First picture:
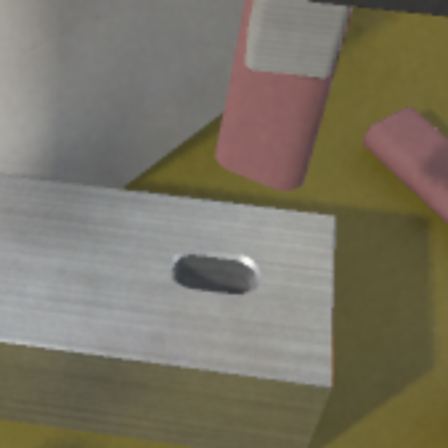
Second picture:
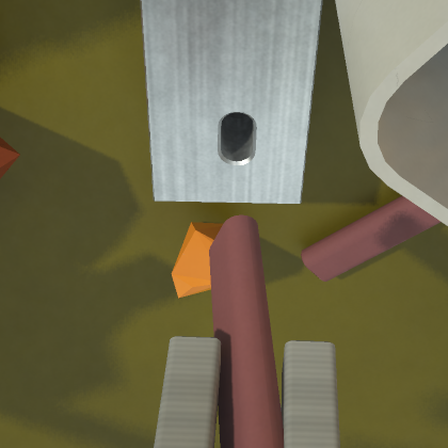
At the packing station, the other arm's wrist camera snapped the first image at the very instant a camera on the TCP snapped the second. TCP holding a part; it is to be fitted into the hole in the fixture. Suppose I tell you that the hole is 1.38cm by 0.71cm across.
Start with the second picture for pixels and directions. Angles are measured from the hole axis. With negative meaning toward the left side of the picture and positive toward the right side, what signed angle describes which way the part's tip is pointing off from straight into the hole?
-5°

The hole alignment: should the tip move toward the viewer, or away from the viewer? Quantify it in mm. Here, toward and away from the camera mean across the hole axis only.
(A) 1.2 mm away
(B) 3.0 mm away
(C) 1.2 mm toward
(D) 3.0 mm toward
D

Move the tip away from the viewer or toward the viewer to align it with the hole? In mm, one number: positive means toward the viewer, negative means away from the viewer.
3.0

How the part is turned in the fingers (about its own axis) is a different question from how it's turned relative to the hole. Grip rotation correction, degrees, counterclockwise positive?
+22°

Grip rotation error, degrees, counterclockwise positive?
-22°

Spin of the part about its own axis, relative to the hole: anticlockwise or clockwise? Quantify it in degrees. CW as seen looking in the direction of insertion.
clockwise, 22°

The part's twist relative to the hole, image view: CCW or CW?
CW
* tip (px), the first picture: [259, 167]
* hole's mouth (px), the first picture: [214, 272]
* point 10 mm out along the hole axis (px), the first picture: [223, 234]
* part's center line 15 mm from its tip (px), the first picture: [278, 86]
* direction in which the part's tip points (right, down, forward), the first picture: [-0.02, 0.64, 0.77]
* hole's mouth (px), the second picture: [237, 139]
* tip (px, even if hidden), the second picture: [233, 237]
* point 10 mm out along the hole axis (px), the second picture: [236, 169]
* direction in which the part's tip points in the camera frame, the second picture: [-0.14, -0.66, 0.74]
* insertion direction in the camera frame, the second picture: [-0.06, -0.65, 0.76]
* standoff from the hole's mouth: 26.5 mm
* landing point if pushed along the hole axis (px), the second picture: [235, 150]
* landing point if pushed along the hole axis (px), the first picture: [233, 276]
